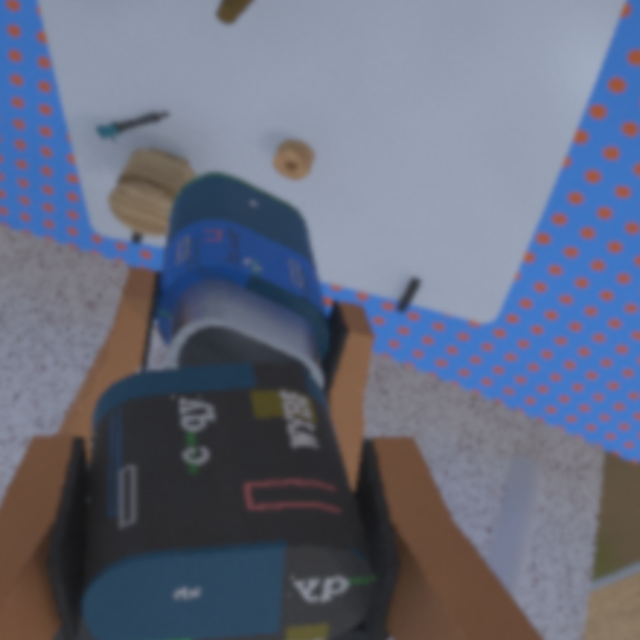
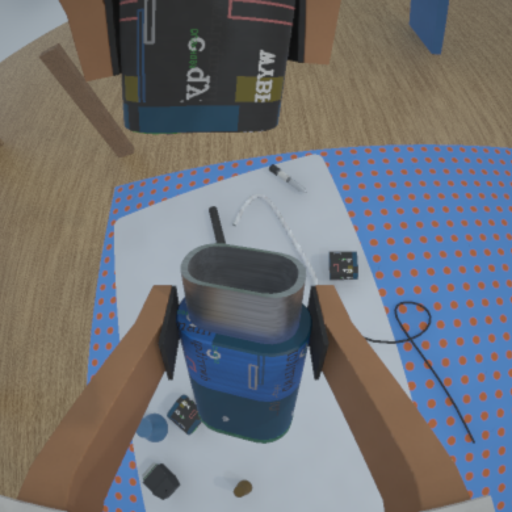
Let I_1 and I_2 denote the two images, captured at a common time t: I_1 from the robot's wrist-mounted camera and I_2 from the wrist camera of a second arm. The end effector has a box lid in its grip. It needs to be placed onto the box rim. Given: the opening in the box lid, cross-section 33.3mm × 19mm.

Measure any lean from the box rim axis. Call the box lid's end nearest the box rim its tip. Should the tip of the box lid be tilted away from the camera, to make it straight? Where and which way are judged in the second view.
No

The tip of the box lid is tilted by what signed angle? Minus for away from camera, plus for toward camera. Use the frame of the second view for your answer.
-2.6°

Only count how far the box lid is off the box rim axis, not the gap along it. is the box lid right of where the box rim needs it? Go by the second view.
no

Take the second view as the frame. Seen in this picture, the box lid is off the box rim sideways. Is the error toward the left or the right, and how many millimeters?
Toward the left, 8 mm

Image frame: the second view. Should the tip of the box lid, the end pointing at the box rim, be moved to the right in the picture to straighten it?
Yes

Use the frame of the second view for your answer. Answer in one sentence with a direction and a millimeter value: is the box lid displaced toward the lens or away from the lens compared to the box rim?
It is displaced 14 mm away from the lens.

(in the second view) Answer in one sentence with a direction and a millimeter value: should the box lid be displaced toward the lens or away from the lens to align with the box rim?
It should be displaced 14 mm toward the lens.
